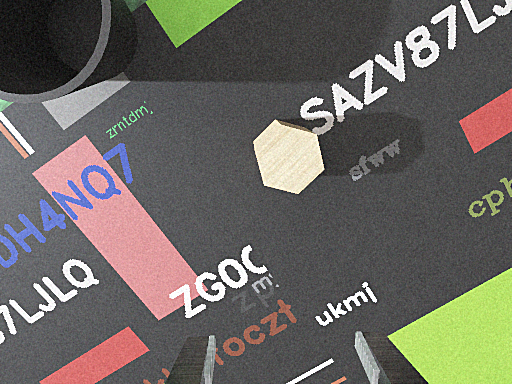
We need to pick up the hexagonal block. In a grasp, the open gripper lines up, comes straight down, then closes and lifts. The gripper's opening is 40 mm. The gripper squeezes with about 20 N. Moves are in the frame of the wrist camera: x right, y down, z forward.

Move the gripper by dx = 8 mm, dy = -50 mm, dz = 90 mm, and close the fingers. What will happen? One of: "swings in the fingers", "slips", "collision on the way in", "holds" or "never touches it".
never touches it
